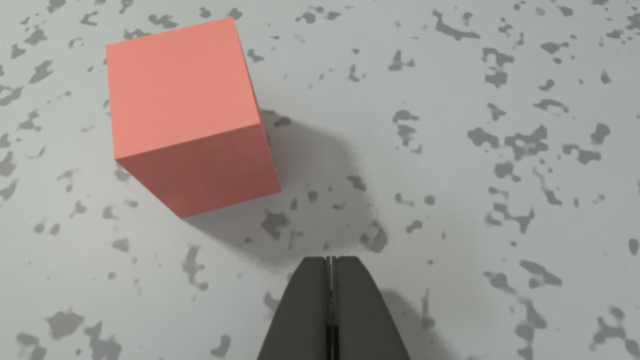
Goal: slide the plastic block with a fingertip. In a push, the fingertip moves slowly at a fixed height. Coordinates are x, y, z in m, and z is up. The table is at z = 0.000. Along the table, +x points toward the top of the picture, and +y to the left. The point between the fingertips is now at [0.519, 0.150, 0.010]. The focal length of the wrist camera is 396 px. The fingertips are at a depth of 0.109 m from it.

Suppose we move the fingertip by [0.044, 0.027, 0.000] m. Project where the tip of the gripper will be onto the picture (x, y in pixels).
[246, 137]

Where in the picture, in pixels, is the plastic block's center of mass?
[204, 127]

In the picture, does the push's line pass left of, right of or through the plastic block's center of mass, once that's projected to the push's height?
Right of it

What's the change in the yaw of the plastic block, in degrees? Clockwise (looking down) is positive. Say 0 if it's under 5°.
-28
